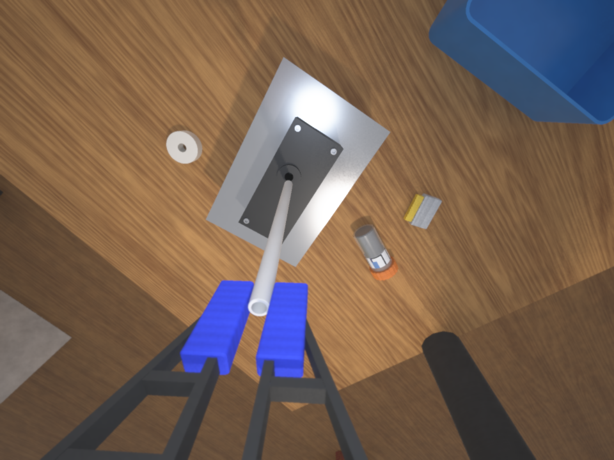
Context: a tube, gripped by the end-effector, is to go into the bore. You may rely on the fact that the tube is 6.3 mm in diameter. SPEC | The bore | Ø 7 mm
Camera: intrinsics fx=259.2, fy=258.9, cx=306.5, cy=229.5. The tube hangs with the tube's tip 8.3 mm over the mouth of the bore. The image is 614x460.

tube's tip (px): [288, 184]
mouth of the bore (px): [288, 177]
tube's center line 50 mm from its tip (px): [283, 206]
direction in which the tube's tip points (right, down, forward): [0.00, -0.42, 0.91]
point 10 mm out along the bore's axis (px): [287, 180]
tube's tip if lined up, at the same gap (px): [287, 179]
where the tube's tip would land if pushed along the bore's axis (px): [289, 181]
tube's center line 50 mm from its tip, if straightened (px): [280, 206]
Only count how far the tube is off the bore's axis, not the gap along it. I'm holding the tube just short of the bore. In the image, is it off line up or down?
down
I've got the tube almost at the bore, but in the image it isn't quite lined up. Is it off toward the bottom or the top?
bottom
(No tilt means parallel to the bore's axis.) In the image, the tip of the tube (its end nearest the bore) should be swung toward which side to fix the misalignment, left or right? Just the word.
right
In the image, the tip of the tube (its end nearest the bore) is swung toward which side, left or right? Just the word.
left
